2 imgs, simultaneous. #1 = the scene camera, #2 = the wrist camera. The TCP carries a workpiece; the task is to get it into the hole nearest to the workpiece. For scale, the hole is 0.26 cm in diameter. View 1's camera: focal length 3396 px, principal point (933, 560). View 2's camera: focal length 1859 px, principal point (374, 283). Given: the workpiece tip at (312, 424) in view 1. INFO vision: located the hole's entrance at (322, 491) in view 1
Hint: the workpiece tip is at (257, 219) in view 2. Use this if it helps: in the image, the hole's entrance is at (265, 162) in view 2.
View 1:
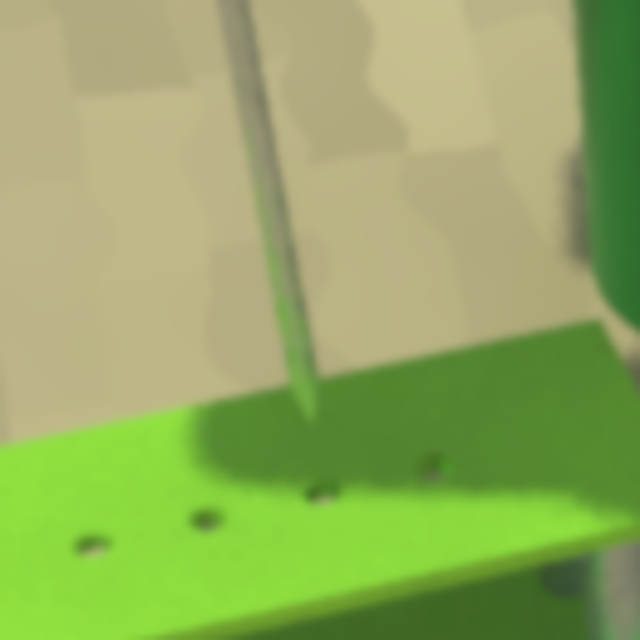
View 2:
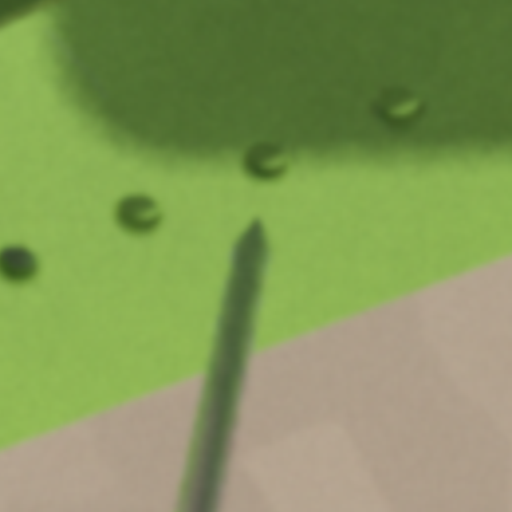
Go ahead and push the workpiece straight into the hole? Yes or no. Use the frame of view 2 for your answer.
No. Swing the workpiece's back end 2° to the right, pivoting on its tip. Then guide it straight in.
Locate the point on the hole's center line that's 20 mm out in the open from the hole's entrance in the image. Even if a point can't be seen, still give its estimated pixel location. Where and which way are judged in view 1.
(291, 273)
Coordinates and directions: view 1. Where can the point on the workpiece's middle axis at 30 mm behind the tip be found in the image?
(246, 76)
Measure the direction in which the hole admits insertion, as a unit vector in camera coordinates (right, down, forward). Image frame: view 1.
[0.00, 0.77, 0.64]
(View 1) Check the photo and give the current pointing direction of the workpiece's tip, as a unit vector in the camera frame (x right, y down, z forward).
[0.03, 0.77, 0.64]
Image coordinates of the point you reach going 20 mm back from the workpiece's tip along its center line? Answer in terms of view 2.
(212, 442)
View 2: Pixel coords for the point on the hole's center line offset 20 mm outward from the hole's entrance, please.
(238, 363)
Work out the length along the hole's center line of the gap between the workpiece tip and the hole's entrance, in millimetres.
6.4 mm
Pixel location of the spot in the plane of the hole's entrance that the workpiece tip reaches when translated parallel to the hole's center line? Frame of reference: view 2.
(265, 162)
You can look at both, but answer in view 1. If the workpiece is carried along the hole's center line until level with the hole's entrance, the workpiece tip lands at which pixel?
(322, 491)
